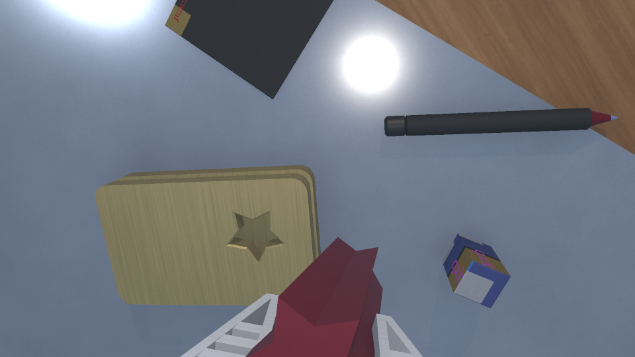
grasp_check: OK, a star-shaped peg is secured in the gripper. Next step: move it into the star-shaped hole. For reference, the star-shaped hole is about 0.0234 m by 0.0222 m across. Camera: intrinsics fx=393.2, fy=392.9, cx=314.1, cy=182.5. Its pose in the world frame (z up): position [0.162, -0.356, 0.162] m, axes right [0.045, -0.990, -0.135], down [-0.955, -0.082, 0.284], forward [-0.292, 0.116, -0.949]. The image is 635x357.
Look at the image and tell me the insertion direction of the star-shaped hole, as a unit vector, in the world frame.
[0.00, 0.00, -1.00]
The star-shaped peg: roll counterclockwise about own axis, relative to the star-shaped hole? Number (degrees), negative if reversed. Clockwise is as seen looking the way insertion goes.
-14
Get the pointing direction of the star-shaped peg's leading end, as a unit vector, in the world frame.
[-0.27, -0.09, -0.96]
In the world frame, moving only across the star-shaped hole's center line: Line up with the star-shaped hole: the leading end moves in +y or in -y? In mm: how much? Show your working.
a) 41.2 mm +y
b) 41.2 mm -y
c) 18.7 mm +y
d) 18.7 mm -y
Move right ≈ -38.3 mm, along [-0.30, -0.95, 0.00]
Move away from the camera ≈ 16.2 mm, along [-0.95, 0.30, 0.00]
y: -38.3 × -0.95 + 16.2 × 0.3 = 41.2 mm
Final answer: a
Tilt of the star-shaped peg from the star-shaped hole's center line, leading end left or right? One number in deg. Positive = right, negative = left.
9
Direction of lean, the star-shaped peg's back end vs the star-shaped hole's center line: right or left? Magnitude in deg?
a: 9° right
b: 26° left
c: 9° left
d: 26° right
c
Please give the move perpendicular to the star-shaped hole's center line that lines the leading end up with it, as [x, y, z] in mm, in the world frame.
[-4.0, 41.4, 0.0]
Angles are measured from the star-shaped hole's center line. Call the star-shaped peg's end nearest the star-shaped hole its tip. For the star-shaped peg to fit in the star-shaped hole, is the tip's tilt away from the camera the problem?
Yes
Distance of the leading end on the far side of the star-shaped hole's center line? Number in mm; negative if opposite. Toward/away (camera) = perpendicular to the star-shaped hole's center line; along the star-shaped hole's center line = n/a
-16.2
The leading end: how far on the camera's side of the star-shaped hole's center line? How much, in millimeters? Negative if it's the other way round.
16.2
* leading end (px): (352, 269)
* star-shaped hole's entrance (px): (254, 235)
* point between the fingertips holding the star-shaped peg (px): (325, 317)
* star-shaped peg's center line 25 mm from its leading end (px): (341, 290)
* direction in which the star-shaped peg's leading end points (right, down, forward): [0.20, -0.01, 0.98]
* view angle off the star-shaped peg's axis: 14°
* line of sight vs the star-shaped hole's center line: 29°
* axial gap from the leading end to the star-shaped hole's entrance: 26.5 mm
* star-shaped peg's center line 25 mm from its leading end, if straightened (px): (347, 314)
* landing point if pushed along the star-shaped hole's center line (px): (355, 236)
